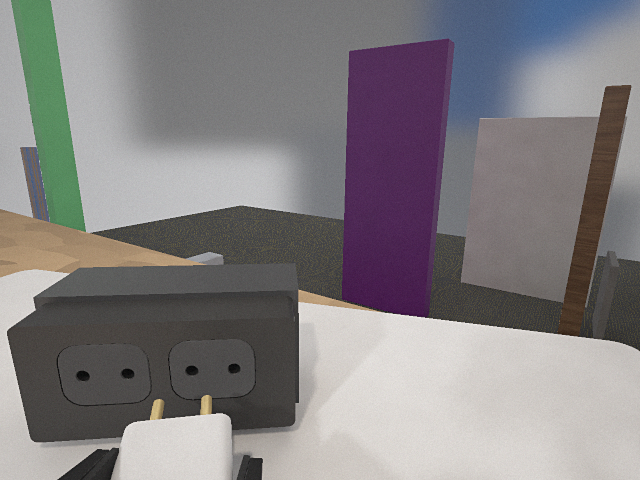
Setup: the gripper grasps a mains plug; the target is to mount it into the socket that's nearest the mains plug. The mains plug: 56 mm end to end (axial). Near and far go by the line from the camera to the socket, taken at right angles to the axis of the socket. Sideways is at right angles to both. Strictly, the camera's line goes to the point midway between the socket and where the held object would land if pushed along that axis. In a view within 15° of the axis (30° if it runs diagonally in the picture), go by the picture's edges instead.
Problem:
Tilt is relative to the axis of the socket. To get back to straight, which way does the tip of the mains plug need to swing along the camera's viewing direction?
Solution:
Away from the camera
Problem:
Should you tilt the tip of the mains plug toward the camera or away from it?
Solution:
away
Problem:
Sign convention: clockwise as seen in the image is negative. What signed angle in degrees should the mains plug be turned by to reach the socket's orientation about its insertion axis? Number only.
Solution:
4
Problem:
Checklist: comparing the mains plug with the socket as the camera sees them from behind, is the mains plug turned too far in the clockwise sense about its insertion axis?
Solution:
Yes
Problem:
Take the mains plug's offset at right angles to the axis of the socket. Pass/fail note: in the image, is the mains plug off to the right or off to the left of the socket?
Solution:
Off to the left
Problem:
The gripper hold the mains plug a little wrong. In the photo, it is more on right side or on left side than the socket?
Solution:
Left side
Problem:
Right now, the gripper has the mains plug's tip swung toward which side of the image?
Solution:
Left
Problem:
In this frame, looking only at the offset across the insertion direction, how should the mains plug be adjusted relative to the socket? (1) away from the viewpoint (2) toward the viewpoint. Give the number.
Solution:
2
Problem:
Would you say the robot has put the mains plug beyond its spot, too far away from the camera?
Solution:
Yes
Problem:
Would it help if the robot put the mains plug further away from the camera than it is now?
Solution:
No
